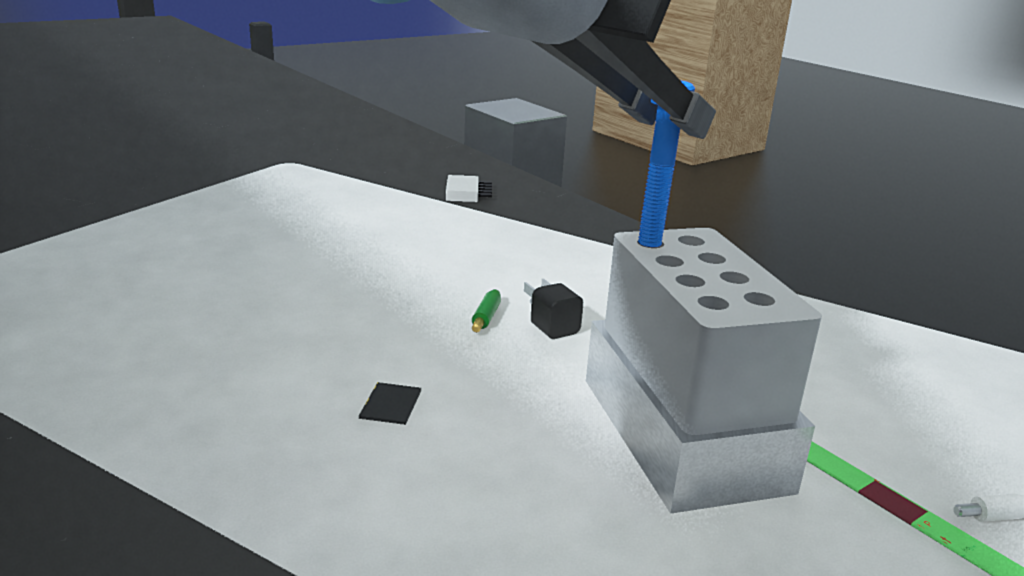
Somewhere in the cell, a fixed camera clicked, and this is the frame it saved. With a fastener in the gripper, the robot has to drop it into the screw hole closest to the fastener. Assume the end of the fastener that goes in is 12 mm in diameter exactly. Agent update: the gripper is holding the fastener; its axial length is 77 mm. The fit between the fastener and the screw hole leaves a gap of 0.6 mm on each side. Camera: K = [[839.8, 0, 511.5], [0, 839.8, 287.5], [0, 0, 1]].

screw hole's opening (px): (650, 243)
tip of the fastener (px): (649, 243)
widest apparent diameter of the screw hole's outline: 27 px
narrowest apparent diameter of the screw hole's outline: 10 px
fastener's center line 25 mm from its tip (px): (657, 194)
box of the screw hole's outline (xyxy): [637, 237, 664, 248]
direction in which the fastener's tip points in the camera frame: [-0.07, 0.90, 0.42]

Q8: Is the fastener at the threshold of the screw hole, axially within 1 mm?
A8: yes
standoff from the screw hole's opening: 0.3 mm
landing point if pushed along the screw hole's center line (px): (649, 243)
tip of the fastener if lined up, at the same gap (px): (650, 242)

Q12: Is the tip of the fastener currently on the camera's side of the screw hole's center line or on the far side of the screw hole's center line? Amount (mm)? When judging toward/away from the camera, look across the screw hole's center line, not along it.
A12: 0.8 mm to the camera's side

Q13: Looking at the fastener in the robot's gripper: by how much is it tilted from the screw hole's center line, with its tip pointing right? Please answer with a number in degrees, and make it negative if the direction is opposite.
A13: -1
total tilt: 2°
